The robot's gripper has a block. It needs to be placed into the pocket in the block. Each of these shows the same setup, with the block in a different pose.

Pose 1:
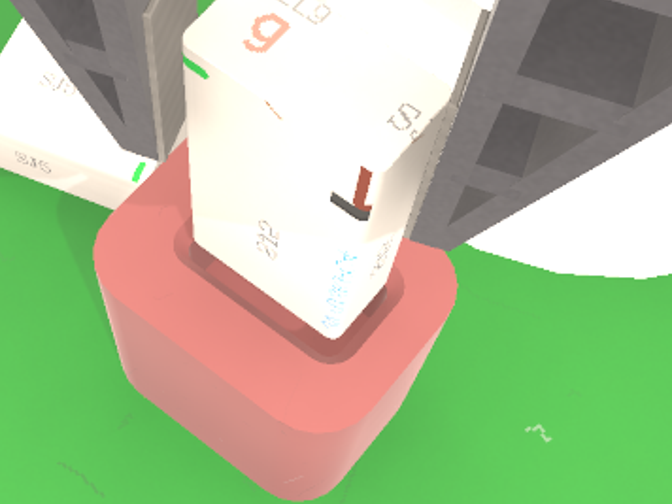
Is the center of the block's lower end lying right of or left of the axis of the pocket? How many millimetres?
0.1 mm right
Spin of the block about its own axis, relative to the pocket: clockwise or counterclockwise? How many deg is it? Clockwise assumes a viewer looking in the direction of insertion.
0 deg
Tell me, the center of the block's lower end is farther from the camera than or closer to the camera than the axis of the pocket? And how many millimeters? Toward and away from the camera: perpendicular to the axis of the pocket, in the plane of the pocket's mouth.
0.1 mm farther
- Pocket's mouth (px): (288, 263)
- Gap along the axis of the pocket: 1.5 mm

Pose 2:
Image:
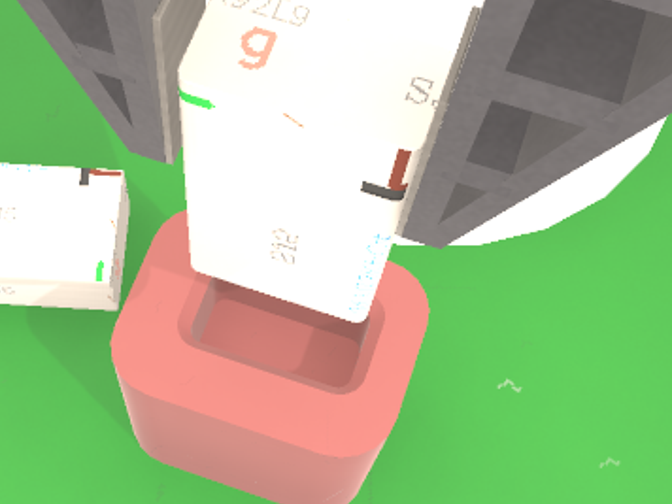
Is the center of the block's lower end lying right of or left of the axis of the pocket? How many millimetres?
0.0 mm
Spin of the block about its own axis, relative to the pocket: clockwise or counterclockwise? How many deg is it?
0 deg
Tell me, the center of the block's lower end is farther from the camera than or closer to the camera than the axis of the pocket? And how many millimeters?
0.0 mm
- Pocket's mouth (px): (281, 319)
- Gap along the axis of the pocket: 18.1 mm

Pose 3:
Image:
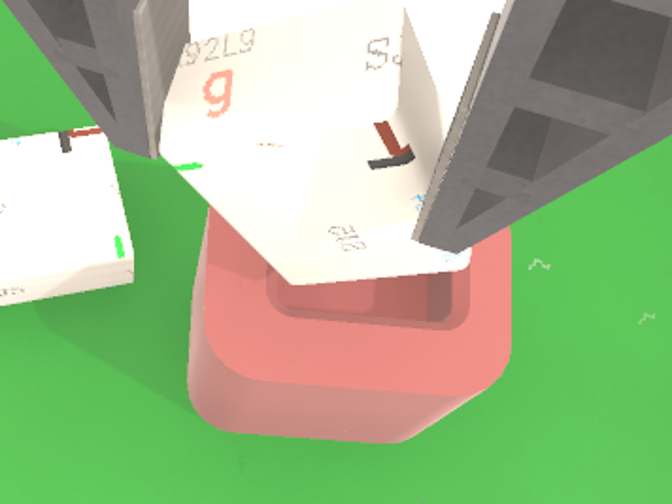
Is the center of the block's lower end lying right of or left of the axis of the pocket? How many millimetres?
2.3 mm left
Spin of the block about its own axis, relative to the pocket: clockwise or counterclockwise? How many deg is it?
2 deg clockwise
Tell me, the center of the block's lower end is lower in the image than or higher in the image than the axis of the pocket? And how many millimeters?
0.7 mm lower
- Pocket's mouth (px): (369, 264)
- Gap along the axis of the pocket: 11.6 mm

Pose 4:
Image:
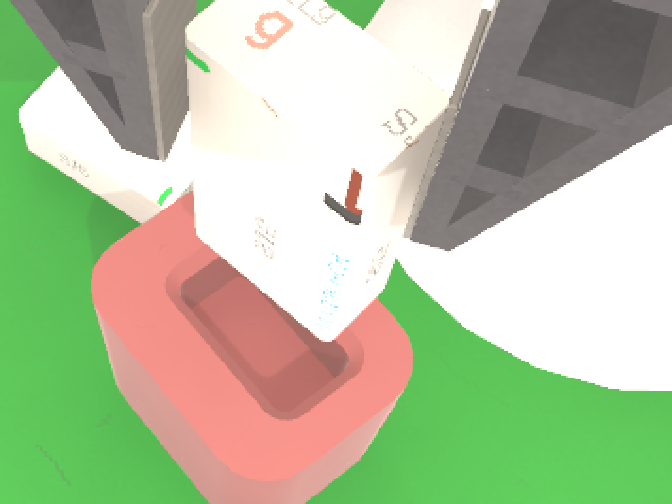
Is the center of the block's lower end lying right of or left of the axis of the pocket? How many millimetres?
2.1 mm right
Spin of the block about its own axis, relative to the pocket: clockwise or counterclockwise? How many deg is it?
8 deg counterclockwise
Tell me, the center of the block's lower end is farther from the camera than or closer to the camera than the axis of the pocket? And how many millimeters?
3.3 mm farther
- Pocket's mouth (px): (264, 319)
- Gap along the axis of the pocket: 13.4 mm

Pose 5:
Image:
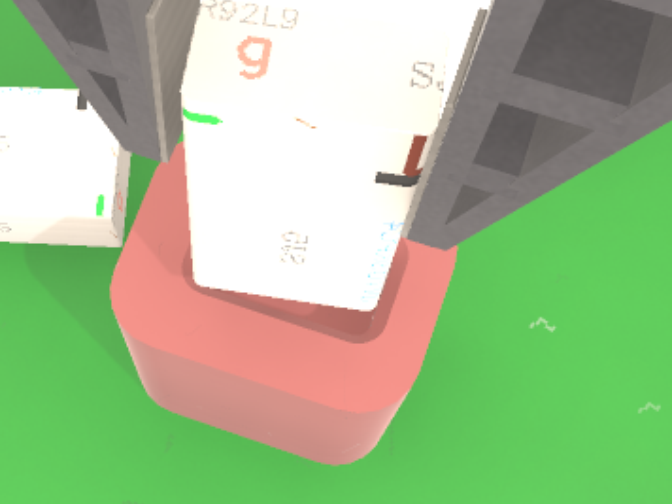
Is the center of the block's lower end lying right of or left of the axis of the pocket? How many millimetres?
0.8 mm left
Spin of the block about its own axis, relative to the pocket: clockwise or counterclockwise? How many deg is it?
10 deg counterclockwise
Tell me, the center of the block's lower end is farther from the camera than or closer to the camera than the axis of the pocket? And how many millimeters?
2.5 mm closer
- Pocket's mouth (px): (295, 260)
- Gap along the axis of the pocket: 5.9 mm

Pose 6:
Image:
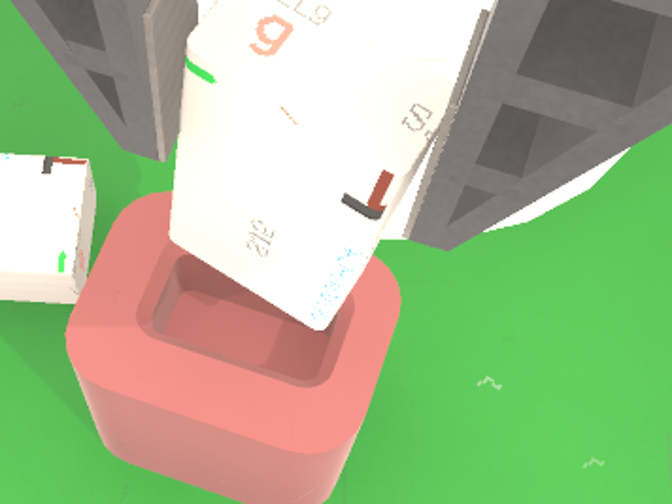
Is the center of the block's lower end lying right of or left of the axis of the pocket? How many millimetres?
2.4 mm right
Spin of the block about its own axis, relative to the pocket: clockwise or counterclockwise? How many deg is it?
12 deg clockwise
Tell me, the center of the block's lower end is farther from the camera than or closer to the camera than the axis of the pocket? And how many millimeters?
2.6 mm farther
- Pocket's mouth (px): (245, 309)
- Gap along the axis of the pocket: 11.9 mm

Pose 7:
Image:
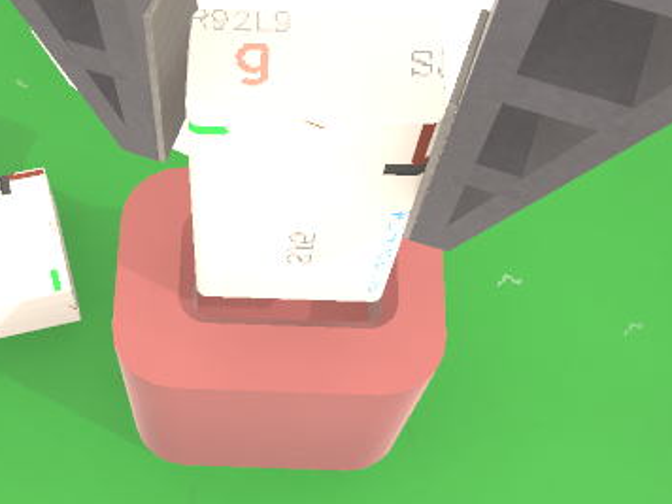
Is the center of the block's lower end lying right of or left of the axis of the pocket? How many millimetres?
0.0 mm
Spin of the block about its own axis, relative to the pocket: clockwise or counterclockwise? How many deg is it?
0 deg
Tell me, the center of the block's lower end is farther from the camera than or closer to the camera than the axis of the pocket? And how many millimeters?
0.7 mm closer
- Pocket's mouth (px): (288, 266)
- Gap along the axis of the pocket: 3.5 mm

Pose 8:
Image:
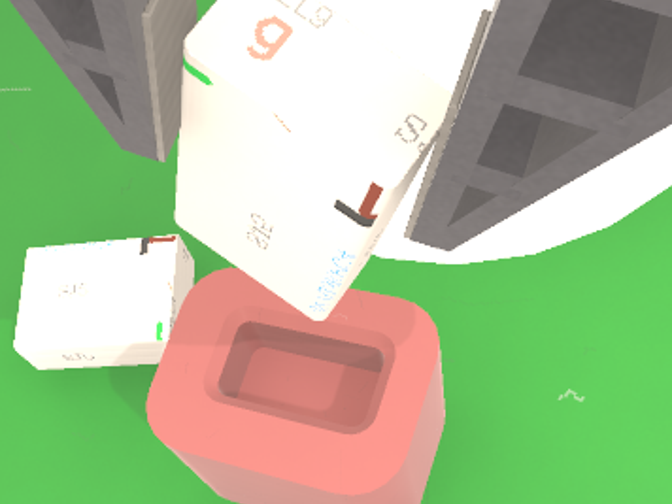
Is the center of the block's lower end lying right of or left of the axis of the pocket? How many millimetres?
4.2 mm right
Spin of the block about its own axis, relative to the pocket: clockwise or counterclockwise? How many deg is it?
16 deg clockwise
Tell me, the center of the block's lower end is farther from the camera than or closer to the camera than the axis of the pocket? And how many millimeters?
5.3 mm farther
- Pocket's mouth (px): (296, 367)
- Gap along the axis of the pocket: 29.2 mm
